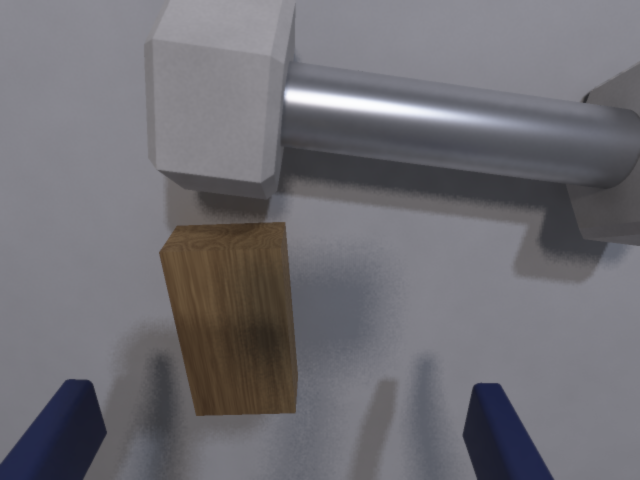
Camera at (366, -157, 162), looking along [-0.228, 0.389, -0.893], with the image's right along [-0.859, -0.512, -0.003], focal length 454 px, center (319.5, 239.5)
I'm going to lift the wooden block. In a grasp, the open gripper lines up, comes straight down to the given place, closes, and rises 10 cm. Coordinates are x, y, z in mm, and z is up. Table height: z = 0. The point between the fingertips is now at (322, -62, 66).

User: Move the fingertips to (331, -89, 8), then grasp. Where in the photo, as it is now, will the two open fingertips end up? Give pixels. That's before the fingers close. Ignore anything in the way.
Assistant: (167, 233) and (450, 235)

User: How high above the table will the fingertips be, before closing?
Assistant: 8 mm

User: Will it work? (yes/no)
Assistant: no
